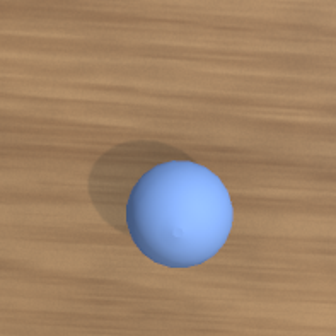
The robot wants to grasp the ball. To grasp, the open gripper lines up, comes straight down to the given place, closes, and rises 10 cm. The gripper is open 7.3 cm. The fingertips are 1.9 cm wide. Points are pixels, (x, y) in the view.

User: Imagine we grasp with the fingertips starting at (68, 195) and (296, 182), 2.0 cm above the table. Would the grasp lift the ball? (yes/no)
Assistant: yes
